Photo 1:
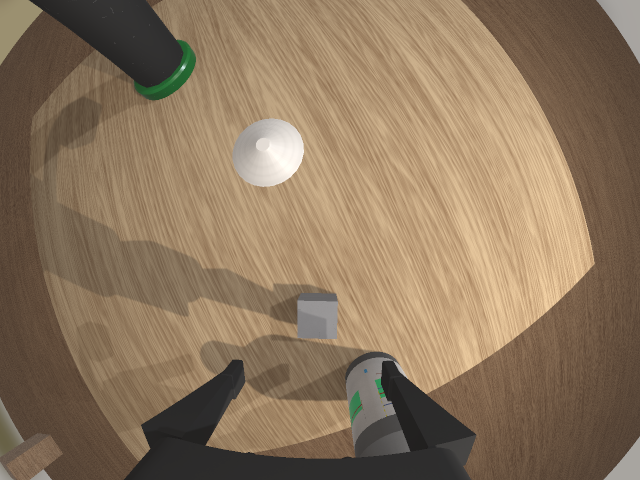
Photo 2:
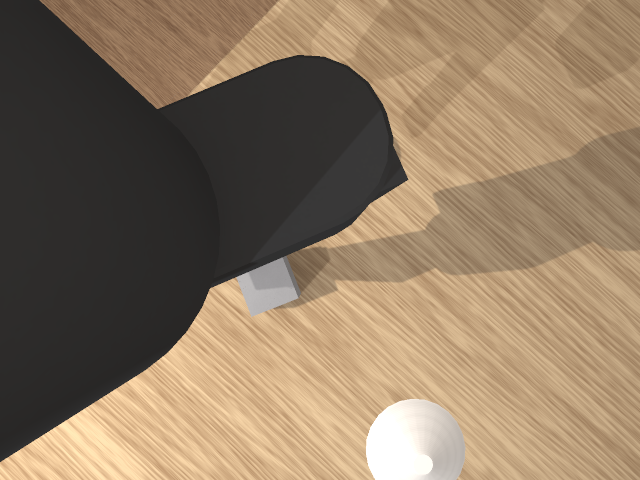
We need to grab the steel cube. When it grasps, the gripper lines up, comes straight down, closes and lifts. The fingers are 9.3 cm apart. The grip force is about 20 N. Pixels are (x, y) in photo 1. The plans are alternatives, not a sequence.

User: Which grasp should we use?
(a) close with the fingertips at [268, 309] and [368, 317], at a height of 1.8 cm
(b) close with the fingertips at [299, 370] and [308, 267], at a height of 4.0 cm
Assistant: (a)
